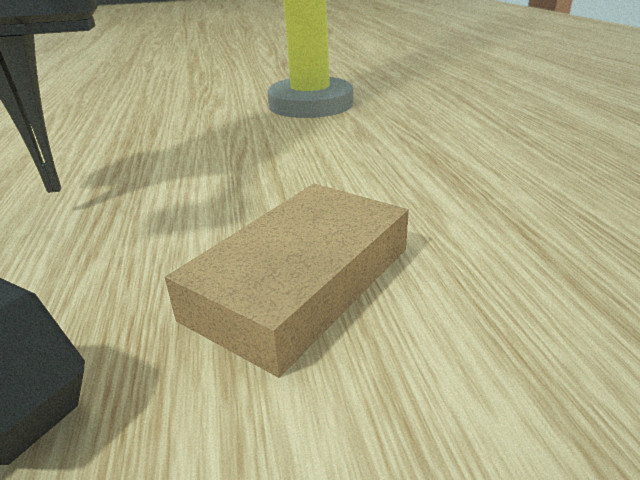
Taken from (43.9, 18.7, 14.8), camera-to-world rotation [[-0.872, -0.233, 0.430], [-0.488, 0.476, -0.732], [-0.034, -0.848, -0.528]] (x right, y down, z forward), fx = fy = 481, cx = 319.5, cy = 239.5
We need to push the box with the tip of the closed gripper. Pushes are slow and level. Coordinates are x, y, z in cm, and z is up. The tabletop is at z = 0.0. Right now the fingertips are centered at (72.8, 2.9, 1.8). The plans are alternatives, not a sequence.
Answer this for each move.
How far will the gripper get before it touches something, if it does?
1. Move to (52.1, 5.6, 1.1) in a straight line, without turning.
About 14.3 cm
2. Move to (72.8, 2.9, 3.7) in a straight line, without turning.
All the way
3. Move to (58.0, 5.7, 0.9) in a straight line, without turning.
About 14.2 cm
